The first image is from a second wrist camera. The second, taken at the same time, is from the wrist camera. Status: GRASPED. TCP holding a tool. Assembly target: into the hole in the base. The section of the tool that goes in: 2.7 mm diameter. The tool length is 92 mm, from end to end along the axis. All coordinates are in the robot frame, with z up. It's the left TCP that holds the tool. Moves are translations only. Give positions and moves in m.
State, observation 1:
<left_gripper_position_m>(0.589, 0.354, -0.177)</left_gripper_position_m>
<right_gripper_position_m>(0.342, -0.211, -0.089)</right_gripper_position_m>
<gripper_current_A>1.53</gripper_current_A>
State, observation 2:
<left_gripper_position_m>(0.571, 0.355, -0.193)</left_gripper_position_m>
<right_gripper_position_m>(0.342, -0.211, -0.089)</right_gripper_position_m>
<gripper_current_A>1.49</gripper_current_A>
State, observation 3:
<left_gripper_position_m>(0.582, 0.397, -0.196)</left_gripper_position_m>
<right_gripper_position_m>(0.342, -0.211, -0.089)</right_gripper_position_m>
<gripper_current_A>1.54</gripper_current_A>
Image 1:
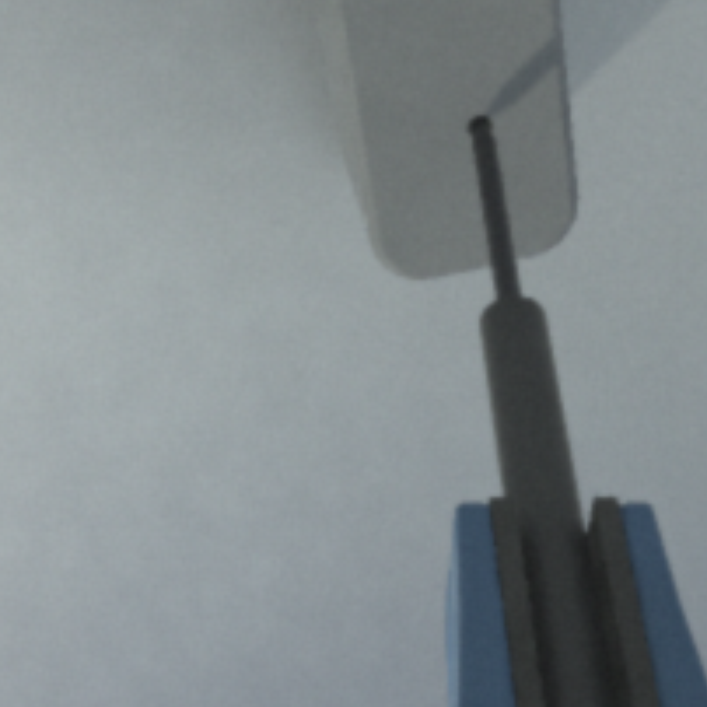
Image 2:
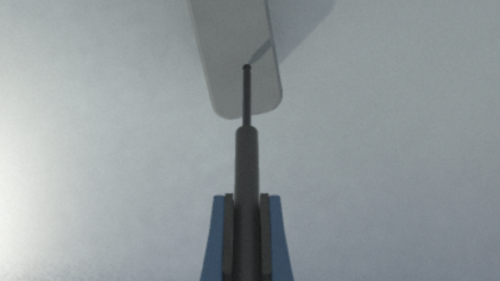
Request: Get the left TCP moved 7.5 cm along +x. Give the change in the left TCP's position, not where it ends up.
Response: (0.075, 0.000, 0.000)
